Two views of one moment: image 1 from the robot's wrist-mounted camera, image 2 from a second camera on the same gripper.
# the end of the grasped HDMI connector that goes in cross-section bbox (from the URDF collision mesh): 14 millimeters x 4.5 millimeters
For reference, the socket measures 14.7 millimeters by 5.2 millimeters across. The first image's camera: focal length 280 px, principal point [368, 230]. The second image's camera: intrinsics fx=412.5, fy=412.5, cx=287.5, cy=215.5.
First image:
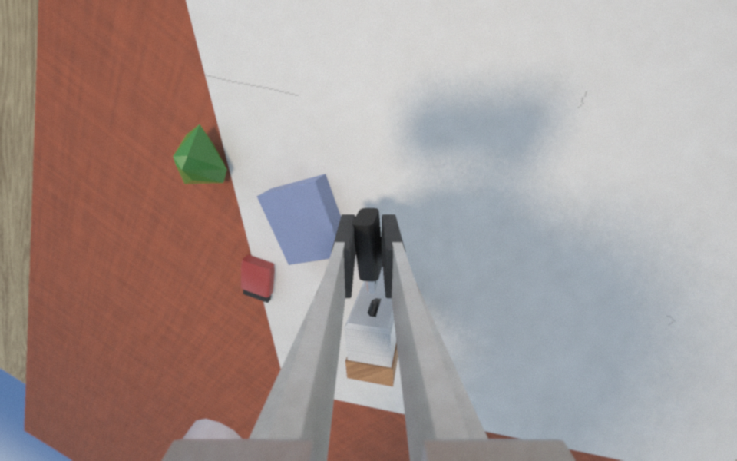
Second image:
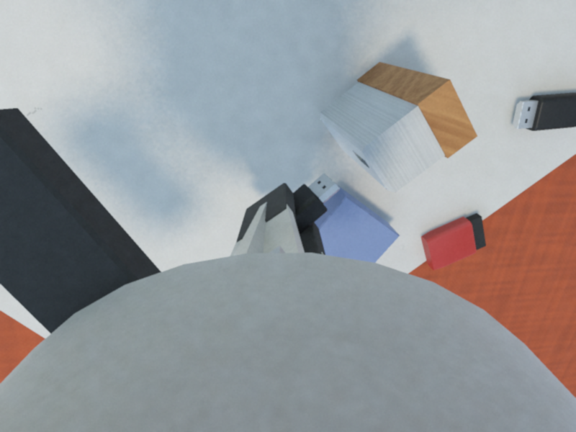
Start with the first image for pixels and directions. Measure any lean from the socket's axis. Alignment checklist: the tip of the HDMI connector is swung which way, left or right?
right

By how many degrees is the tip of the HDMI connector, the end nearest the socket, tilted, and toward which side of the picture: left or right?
3° to the right

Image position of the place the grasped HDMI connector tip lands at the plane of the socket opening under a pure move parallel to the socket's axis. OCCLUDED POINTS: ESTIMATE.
[374, 306]

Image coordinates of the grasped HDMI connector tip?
[373, 284]

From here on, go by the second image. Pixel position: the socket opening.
[361, 159]

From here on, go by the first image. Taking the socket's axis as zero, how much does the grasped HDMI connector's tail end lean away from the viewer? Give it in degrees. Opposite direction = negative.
-4

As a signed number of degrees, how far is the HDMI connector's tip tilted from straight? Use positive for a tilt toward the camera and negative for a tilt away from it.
-4°

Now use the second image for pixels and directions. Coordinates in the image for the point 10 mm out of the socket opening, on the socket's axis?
[341, 175]

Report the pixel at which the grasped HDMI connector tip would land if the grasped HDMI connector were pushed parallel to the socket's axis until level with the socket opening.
[361, 159]

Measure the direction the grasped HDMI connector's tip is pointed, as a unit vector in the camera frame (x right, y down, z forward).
[0.75, -0.65, -0.06]

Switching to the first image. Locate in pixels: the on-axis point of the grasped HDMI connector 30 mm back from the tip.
[367, 234]

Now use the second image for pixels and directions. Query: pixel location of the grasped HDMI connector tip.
[332, 181]

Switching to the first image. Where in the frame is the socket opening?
[374, 307]

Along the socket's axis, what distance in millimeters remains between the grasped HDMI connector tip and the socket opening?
14.4 mm

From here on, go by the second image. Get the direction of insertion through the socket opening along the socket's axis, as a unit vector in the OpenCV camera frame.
[0.79, -0.60, -0.11]

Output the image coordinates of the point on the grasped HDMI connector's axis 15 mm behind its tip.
[304, 205]
